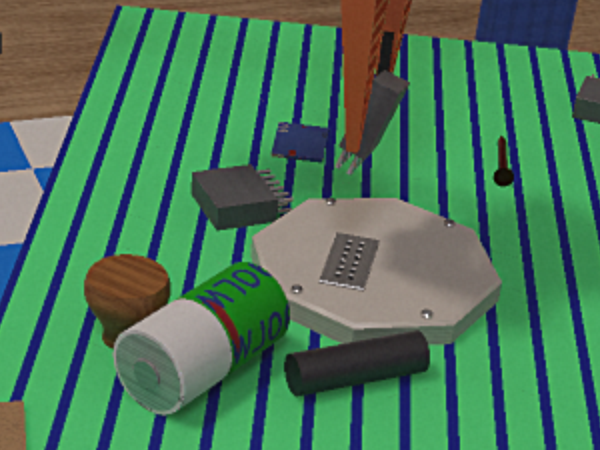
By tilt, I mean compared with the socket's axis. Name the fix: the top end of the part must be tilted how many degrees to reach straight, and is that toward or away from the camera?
14 degrees toward the camera

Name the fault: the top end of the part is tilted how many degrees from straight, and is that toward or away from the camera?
14 degrees away from the camera

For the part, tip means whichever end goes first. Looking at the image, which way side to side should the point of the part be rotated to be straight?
Right

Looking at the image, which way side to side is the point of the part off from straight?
Left

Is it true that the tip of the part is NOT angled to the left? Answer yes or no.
no

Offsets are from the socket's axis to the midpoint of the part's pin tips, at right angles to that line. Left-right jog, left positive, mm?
-5.2 mm
